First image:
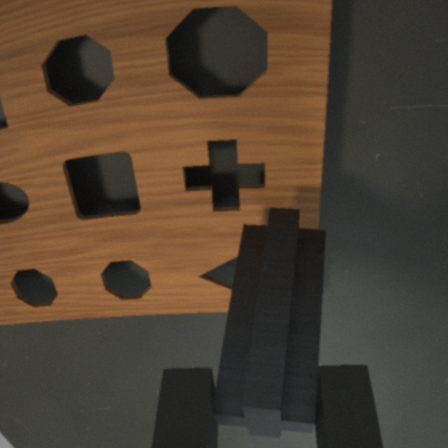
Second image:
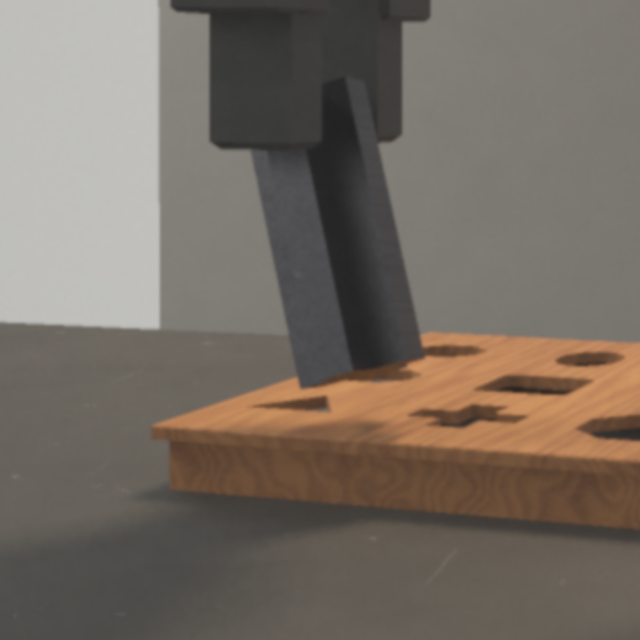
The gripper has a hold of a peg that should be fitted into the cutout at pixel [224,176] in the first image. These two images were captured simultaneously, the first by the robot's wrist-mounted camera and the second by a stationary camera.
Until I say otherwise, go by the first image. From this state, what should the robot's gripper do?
Tilt the peg's back end 6° right and 17° towards the camera, pivoting on its tip. Move the peg 20.6 mm left and 16.4 mm towards the camera. Then guide it straight in.
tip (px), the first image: [284, 235]
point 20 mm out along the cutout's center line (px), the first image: [220, 204]
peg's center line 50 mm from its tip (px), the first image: [269, 370]
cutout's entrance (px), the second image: [467, 415]
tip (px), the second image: [362, 374]
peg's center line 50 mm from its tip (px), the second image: [317, 161]
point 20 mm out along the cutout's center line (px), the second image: [468, 330]
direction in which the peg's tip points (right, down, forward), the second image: [0.24, 0.96, -0.17]
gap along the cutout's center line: 12.1 mm
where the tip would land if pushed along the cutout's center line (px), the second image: [362, 427]
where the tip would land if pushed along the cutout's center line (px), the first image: [282, 217]
